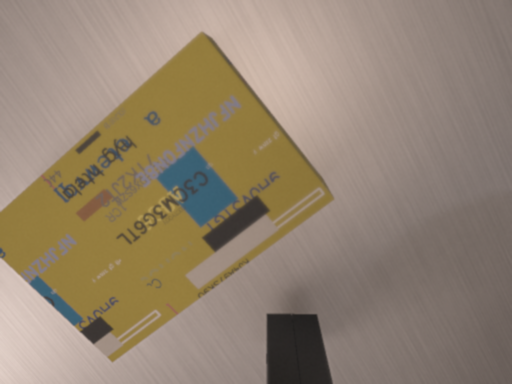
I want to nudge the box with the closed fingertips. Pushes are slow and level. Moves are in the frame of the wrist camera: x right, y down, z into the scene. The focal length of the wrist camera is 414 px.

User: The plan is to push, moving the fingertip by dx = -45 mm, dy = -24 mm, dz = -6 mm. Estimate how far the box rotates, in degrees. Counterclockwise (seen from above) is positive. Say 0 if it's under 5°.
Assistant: -27
